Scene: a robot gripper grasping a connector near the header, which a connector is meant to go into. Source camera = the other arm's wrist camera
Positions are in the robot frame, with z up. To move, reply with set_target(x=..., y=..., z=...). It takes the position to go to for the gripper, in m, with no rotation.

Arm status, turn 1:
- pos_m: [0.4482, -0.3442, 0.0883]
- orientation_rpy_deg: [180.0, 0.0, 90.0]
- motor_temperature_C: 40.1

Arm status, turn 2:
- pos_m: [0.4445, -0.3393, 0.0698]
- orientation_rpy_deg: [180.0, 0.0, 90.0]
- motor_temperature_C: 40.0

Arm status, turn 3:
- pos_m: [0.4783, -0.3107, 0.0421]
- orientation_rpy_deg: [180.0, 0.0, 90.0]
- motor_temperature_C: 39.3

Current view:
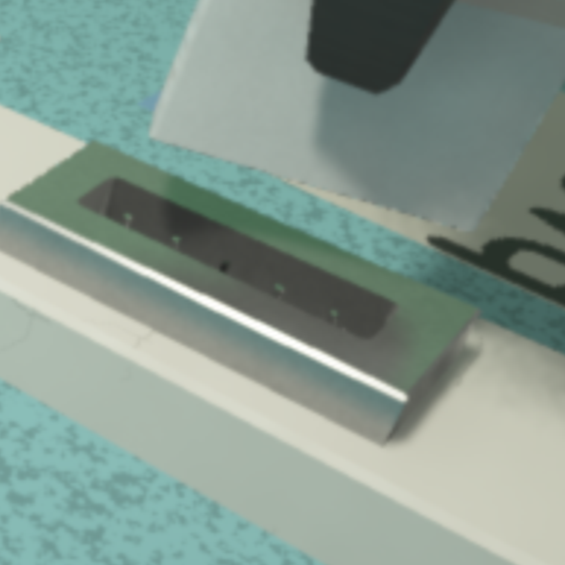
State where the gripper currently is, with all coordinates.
[0.4783, -0.3107, 0.0421]

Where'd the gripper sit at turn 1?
[0.4482, -0.3442, 0.0883]

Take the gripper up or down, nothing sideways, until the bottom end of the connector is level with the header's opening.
set_target(x=0.4783, y=-0.3107, z=0.0330)

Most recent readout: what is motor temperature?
39.3 C

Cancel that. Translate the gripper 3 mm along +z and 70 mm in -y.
set_target(x=0.4783, y=-0.3807, z=0.0451)
